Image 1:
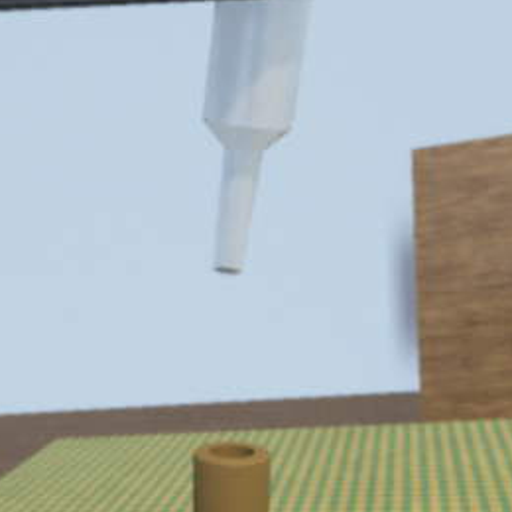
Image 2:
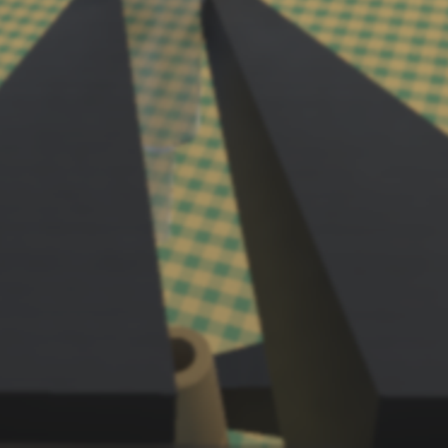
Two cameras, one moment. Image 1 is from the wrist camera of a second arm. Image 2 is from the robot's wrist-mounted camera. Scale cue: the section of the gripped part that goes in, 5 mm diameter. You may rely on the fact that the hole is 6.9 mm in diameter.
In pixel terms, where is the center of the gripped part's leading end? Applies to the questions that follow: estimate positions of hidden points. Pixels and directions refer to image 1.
(227, 270)

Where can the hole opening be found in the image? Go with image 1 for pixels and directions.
(232, 451)

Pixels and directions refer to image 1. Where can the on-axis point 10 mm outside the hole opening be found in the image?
(233, 386)

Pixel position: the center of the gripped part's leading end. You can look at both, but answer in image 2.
(156, 234)

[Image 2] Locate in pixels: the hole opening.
(174, 354)

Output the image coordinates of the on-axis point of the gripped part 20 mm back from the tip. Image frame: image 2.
(158, 117)

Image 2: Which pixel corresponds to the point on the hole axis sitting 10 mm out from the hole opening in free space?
(164, 309)

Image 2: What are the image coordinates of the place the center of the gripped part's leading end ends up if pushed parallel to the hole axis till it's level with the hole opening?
(183, 363)

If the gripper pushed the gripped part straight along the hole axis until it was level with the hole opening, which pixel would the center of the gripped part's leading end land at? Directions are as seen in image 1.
(223, 454)

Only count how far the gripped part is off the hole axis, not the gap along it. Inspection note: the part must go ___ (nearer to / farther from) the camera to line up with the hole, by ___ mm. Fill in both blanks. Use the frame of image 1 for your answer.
Farther from, 2 mm

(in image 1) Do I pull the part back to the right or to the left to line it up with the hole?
right

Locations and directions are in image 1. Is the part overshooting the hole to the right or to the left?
left

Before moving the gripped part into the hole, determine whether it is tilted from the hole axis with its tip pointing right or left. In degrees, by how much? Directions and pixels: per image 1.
6.5 deg left

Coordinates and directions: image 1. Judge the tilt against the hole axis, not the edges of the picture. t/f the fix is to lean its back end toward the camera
false

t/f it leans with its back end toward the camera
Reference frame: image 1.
true

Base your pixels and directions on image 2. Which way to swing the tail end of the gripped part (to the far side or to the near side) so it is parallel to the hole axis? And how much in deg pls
2.9 deg to the near side

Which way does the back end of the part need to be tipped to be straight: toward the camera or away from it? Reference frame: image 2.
The back end needs to be tipped toward the camera.
